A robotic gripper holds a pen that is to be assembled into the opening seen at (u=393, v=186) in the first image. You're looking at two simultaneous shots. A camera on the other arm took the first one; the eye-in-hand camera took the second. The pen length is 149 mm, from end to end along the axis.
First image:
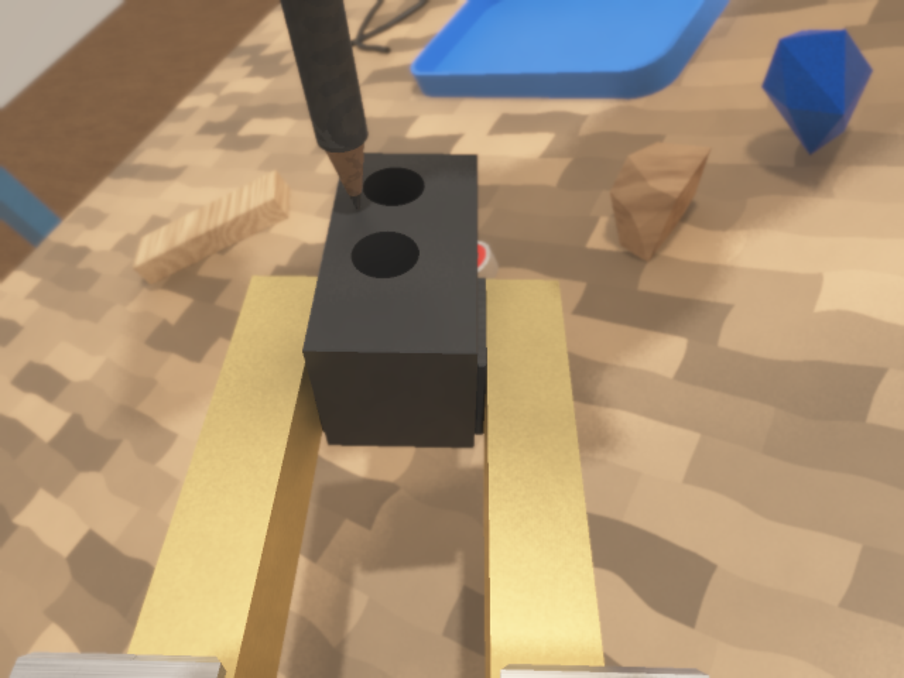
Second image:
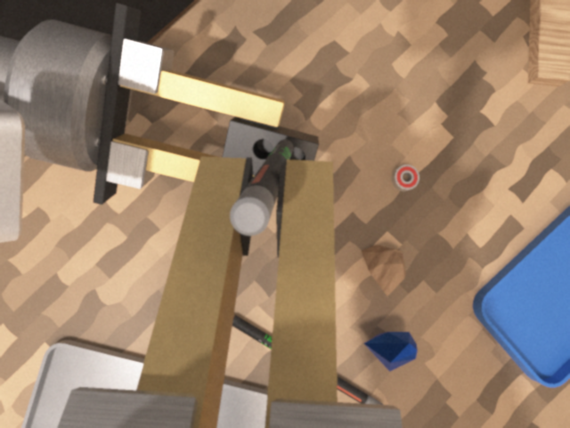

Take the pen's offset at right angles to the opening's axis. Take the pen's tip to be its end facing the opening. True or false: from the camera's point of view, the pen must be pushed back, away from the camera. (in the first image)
True
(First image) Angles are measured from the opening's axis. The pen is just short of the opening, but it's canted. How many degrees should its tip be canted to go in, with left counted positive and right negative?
+4°
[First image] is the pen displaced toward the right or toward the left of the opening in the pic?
toward the left
